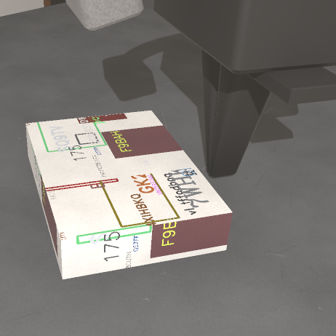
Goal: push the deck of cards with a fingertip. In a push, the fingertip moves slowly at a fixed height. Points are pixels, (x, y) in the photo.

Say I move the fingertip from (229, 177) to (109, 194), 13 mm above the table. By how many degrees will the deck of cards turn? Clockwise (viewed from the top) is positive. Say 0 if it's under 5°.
28
